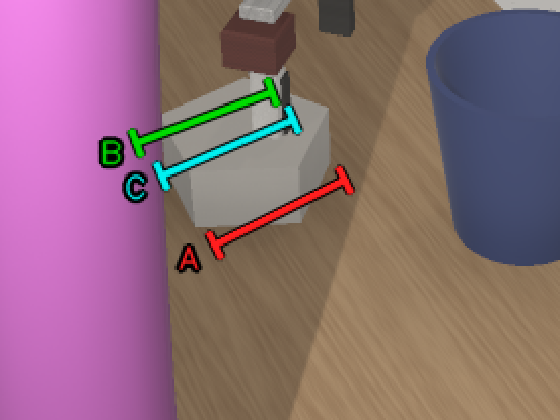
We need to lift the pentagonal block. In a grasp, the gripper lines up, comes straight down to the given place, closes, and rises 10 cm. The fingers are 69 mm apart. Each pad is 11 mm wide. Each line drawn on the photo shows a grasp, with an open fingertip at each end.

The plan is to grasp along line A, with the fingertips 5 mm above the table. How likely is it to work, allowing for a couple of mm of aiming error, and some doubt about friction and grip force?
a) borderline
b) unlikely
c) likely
b
